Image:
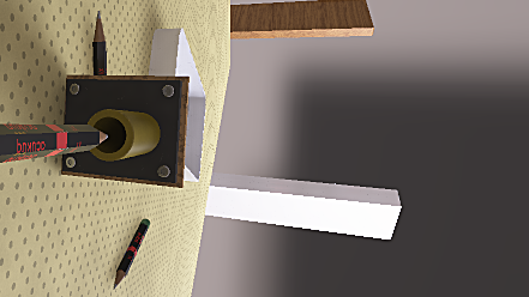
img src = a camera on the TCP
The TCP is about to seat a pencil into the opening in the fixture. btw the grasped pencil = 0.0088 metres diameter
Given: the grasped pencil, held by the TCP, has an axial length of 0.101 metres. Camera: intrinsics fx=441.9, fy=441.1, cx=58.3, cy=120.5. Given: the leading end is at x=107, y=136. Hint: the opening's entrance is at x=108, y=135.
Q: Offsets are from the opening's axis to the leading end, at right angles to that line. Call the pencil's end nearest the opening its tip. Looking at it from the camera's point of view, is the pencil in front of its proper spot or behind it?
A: front

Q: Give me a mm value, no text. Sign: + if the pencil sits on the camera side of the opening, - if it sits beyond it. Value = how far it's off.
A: 3.2
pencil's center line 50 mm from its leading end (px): x=49, y=140
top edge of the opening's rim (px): x=107, y=116
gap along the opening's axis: 11.4 mm
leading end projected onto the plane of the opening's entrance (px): x=116, y=135
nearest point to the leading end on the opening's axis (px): x=99, y=135
